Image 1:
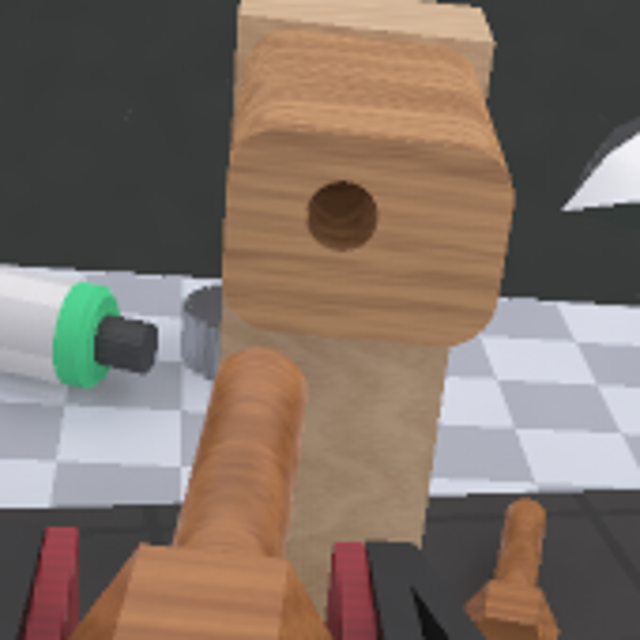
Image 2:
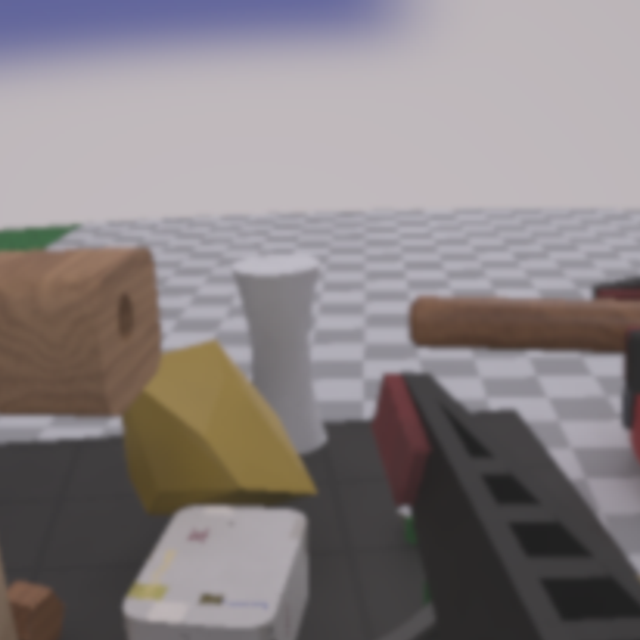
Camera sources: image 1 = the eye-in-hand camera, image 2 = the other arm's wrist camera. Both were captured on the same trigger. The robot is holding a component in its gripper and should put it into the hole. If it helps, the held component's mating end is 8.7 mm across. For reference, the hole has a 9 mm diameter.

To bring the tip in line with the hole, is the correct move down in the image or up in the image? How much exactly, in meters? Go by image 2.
Up, 0.0009 m
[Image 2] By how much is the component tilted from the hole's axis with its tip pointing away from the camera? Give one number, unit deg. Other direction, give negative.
3
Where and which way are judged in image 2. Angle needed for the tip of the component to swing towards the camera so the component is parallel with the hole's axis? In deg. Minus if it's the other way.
3
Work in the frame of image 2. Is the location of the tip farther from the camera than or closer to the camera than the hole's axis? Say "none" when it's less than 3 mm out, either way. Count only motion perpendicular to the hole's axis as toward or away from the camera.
Closer
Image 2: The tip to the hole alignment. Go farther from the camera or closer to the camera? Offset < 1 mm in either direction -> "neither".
Farther
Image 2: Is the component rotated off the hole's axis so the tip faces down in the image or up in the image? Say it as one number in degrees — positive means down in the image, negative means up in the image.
-1
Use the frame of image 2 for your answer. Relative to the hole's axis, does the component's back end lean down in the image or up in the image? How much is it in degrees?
Down, 1°
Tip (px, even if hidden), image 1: (261, 383)
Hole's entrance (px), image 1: (342, 216)
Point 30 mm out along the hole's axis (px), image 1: (345, 313)
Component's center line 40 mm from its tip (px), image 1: (214, 625)
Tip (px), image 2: (409, 321)
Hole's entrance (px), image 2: (125, 317)
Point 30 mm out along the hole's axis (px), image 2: (286, 316)
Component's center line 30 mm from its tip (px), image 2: (590, 326)
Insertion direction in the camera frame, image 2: [-0.98, -0.01, 0.19]
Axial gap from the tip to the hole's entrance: 0.0519 m
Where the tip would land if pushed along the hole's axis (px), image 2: (109, 323)
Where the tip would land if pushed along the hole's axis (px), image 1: (274, 198)
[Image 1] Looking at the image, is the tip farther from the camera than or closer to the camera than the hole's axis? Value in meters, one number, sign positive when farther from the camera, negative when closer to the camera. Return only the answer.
-0.0021
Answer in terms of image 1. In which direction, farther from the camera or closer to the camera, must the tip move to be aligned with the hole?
Farther
